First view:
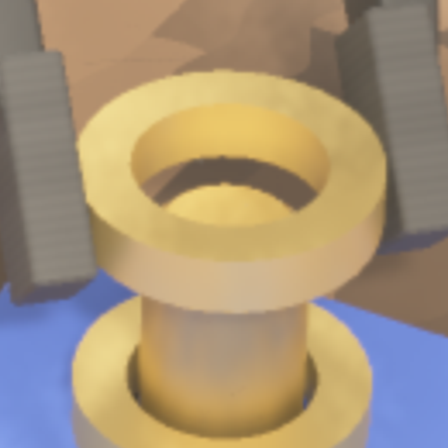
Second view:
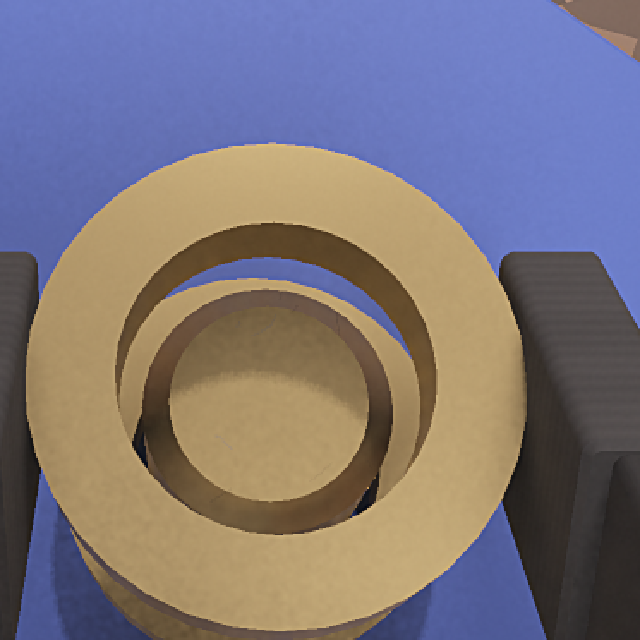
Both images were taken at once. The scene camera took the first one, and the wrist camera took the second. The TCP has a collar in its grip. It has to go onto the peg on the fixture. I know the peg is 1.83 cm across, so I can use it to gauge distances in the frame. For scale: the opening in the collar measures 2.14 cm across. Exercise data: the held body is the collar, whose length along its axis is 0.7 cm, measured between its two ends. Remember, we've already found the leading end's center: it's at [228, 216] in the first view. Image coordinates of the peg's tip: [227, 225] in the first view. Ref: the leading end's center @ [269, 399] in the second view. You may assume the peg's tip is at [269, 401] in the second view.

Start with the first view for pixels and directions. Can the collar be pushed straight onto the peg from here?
Yes. It's lined up and straight, so guide it straight on.
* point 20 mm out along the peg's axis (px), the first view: [233, 76]
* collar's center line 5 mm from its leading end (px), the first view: [229, 179]
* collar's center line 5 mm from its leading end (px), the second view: [273, 381]
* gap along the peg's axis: 1.2 mm
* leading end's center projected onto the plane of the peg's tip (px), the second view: [268, 403]
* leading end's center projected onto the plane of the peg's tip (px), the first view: [227, 225]
